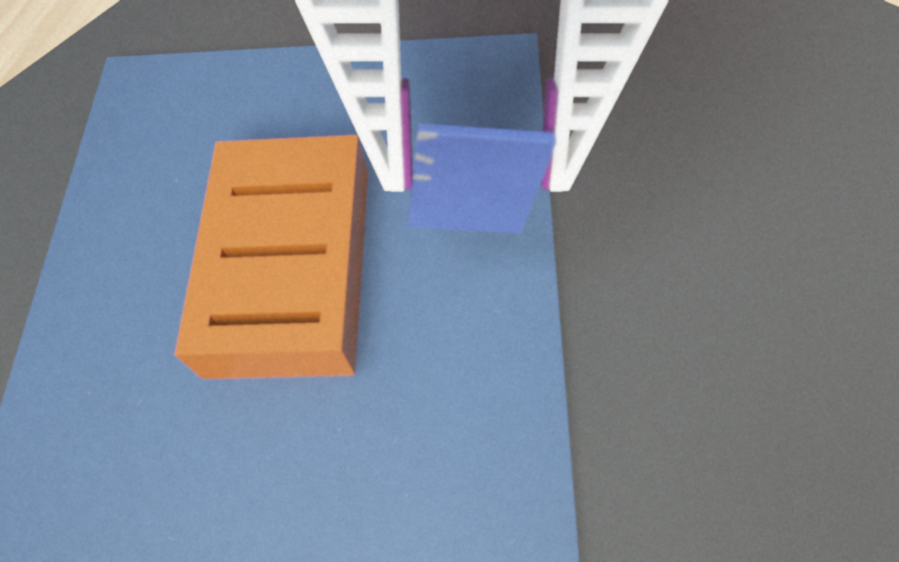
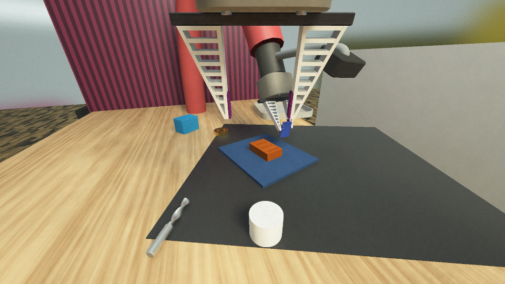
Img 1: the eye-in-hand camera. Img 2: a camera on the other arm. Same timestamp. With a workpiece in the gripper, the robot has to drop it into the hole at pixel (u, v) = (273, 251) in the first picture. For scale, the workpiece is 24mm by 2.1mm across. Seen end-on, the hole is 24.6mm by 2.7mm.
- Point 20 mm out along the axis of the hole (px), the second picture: [267, 136]
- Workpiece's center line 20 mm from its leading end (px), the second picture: [286, 127]
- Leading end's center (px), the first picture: [464, 226]
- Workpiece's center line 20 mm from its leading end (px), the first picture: [478, 172]
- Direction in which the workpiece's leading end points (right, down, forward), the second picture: [-0.16, 0.92, 0.35]
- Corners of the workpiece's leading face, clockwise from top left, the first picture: [408, 219], [520, 225], [520, 233], [407, 227]
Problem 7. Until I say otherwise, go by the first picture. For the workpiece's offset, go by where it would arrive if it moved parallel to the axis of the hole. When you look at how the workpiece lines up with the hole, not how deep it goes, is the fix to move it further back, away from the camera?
Yes
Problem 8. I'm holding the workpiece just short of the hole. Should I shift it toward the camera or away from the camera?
I should shift it away from the camera.
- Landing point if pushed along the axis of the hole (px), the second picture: [283, 140]
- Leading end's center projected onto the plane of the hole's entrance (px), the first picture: [466, 246]
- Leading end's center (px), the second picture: [284, 136]
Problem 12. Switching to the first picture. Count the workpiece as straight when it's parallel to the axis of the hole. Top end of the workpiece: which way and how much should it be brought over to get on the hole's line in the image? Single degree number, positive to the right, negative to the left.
-9°
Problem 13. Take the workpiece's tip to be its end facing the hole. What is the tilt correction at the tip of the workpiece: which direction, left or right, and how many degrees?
Right, 9°
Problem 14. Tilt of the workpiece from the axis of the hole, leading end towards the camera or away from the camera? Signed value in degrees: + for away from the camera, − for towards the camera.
5
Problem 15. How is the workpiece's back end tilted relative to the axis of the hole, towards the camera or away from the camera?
Towards
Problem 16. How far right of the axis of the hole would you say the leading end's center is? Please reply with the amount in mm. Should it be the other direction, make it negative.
41
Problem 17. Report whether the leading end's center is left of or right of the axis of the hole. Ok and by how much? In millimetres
41 mm right
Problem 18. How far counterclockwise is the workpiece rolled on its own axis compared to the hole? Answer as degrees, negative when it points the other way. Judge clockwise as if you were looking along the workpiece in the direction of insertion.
0
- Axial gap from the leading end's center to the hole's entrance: 9 mm
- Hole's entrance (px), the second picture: [266, 146]
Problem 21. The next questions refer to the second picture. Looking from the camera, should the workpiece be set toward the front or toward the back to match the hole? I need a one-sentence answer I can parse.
It should be set toward the front.
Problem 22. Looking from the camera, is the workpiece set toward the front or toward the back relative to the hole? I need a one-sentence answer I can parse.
It is set toward the back.
